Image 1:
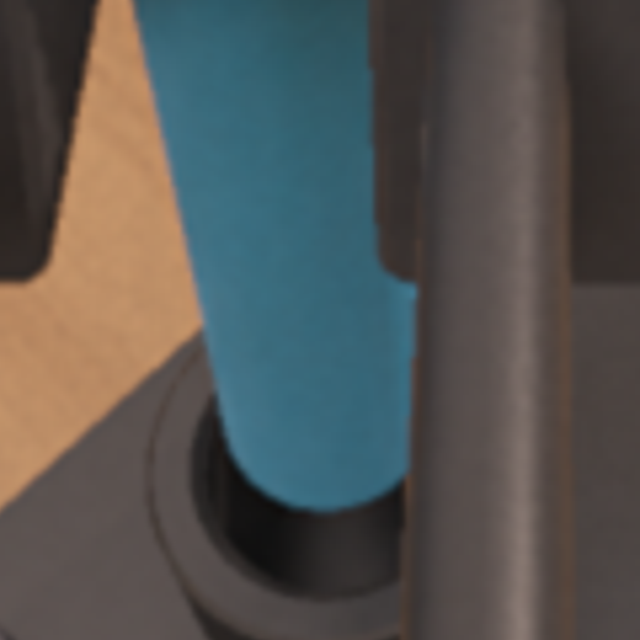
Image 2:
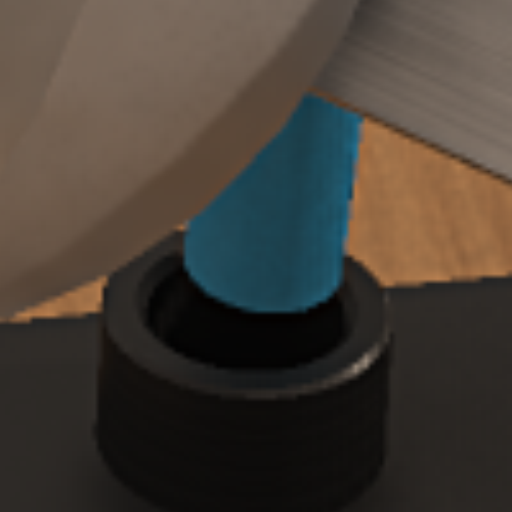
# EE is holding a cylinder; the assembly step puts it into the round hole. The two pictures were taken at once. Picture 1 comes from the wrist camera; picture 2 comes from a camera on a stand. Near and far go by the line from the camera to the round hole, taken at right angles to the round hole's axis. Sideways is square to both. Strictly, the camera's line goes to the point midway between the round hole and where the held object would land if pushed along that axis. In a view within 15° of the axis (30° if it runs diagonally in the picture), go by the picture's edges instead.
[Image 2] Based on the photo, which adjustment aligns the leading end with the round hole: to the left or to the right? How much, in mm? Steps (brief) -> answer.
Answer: Leading end at (262, 262), round hole at (246, 305)
Gap along the axis ≈ 2.4 mm
Pushed straight in, it lands at (261, 292)
Its miss has a component of 14.0 px to the right
Scale that way ≈ 16.27 px/mm
Offset = 14.0 / 16.27 = 0.9 mm
Answer: 0.9 mm left

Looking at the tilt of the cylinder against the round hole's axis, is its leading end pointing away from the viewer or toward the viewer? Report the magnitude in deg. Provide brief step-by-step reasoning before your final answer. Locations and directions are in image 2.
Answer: If it were straight, the cylinder would be seen about 53° from end-on
It's seen about 51° from end-on
Its top leans 53 - 51 = 2° toward the viewer, so its leading end points away from the viewer
Answer: 2 degrees away

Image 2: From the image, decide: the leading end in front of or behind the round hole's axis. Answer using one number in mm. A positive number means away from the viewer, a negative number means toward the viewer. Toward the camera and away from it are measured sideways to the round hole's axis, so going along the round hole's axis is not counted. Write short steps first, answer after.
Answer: Image 2: leading end at (262, 262), round hole at (246, 305)
Image 1: leading end at (328, 407), round hole at (332, 458)
Let g be the gap along the axis, d the offset away from image 2's camera, and s the offset to the right in image 2
s ≈ 0.9 mm
In image 2 it looks 2.7 mm out along the axis: 0.8 g + 0.6 d = 2.7
In image 1 it looks 2.3 mm out along the axis: 0.37 g + 0.92 d + 0.14 s = 2.3
Solving: g = 2.3 mm, d = 1.4 mm
Answer: 1.4

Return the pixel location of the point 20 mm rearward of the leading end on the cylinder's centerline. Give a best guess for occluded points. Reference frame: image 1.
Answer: (303, 232)

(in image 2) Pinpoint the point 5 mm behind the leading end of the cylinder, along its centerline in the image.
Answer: (270, 199)

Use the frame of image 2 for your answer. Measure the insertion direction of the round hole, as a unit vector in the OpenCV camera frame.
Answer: [0.05, 0.87, 0.49]

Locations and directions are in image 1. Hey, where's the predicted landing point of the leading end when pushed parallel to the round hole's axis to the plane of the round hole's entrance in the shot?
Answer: (334, 425)

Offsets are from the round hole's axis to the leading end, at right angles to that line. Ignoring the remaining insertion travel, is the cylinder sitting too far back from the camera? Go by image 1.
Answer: Yes.

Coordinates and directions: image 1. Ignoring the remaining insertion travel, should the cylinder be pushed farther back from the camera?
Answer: No.
